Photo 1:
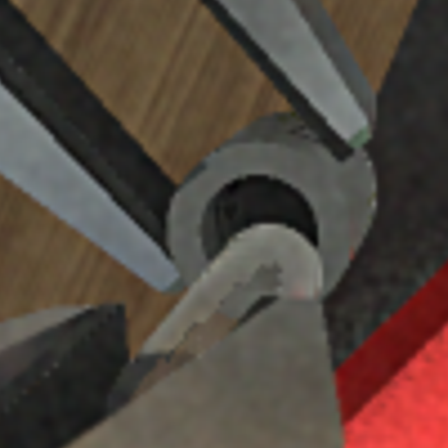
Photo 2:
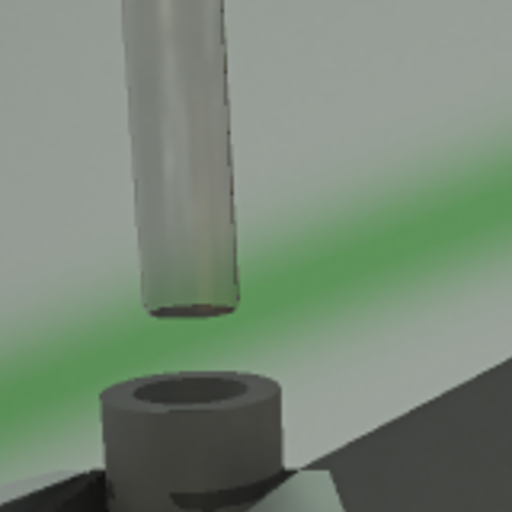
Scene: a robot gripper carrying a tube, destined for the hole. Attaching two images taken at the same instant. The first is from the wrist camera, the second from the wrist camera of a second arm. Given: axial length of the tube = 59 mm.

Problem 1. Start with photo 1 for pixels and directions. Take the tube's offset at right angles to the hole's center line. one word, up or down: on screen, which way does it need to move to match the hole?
up

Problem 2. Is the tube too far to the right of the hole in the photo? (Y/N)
Y

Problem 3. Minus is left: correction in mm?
-2.9 mm
